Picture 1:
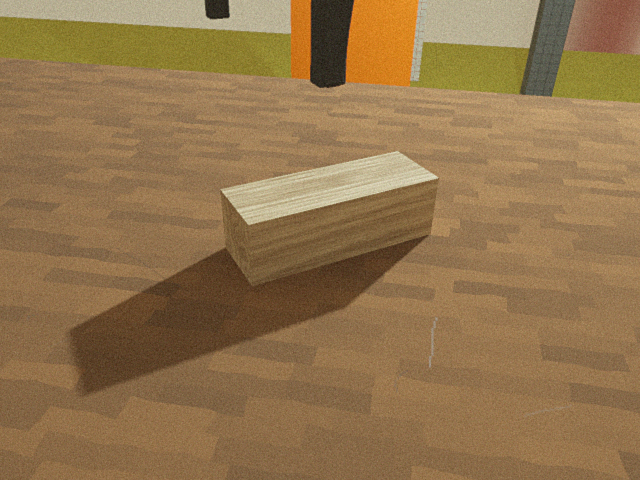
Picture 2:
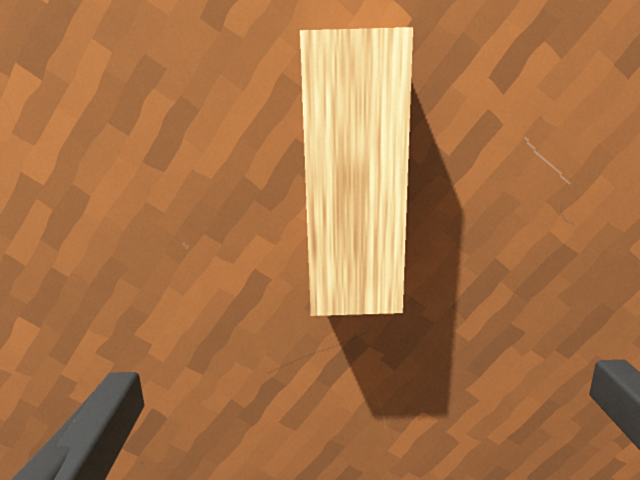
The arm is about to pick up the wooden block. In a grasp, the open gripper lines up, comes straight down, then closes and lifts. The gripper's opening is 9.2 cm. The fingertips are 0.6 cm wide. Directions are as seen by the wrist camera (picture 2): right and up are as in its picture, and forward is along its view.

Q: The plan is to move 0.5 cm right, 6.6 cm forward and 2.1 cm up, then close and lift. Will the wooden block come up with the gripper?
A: Yes.
